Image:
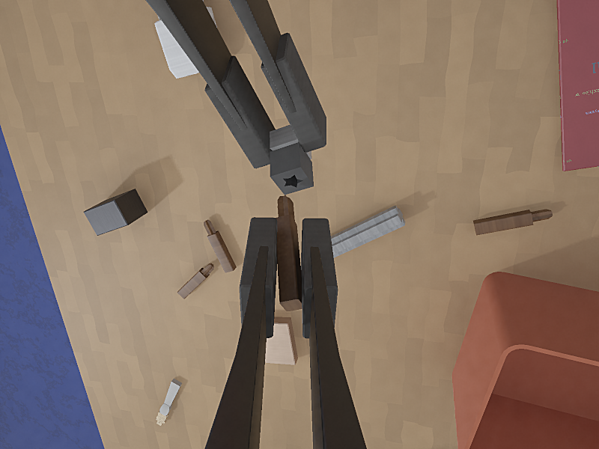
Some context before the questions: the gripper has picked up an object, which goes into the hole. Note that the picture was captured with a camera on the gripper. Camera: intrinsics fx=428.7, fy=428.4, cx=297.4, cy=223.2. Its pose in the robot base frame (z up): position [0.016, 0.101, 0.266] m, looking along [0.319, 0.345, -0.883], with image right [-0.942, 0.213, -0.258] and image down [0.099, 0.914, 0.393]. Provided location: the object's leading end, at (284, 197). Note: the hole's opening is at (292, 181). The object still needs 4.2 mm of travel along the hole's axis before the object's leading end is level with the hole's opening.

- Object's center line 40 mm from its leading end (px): (291, 297)
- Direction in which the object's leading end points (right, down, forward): [-0.08, -0.83, 0.55]
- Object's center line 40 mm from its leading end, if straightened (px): (286, 298)
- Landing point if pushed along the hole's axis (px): (283, 188)
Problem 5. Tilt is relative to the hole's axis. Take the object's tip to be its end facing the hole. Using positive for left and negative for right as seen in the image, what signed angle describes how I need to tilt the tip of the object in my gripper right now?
-2°
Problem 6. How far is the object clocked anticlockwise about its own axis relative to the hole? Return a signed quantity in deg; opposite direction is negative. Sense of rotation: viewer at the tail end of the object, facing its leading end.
-7
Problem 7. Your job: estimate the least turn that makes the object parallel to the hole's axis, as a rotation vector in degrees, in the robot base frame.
[0, 2, -2]
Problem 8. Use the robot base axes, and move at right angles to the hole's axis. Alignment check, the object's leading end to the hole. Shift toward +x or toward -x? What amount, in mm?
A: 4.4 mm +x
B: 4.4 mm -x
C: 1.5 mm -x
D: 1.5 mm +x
B
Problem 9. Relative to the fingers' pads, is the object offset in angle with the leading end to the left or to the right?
Left
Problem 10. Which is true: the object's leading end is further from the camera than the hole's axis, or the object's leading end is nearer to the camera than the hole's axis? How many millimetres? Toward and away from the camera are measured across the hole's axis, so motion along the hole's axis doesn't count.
Further, 4.2 mm
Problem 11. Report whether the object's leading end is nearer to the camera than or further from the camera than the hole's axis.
Further
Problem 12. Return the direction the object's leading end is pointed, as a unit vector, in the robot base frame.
[0.17, -0.59, -0.79]
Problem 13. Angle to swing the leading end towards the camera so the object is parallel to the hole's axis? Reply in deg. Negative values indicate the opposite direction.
1
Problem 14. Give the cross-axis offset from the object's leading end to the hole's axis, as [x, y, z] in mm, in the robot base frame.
[-4.4, -2.7, 1.3]
